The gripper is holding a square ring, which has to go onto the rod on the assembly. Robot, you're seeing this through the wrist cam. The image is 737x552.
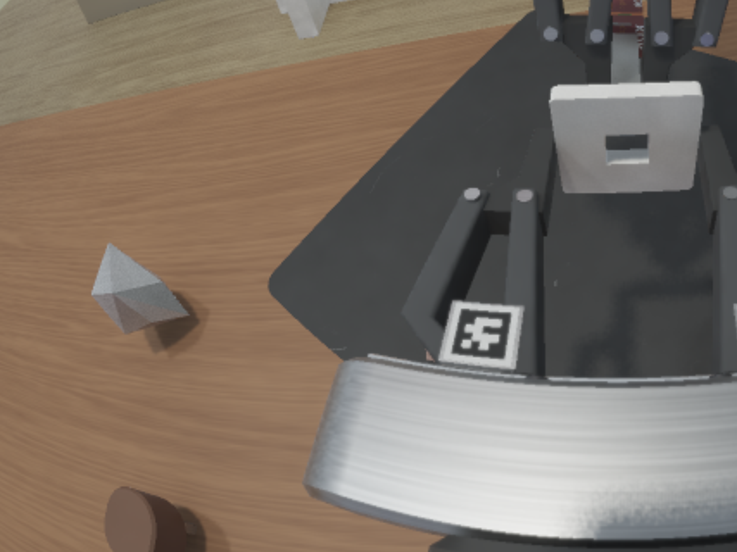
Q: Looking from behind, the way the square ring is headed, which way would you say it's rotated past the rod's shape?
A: Counterclockwise.

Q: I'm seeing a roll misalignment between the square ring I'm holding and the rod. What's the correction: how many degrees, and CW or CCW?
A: 4° CW

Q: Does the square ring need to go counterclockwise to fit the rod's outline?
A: No

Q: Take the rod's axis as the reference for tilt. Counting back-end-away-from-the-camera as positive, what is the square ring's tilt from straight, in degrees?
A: 5 degrees
